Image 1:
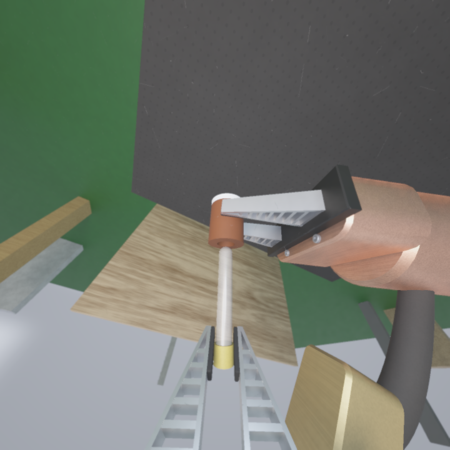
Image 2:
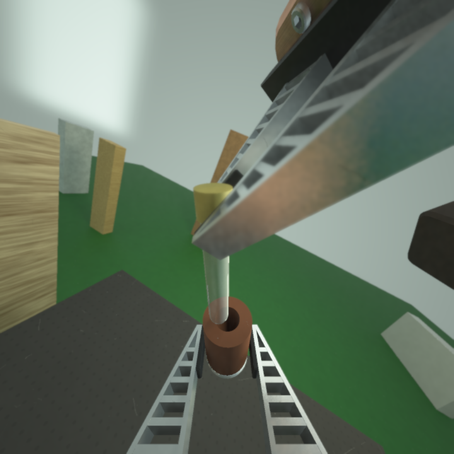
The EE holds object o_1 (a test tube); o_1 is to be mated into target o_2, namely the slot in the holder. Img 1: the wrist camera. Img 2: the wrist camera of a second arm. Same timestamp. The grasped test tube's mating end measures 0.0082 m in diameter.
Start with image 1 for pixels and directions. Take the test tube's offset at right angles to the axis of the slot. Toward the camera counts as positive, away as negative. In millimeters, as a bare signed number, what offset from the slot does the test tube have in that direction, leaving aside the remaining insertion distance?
-3.8
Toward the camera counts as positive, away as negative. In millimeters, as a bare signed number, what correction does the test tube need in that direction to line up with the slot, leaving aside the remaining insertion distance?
3.8
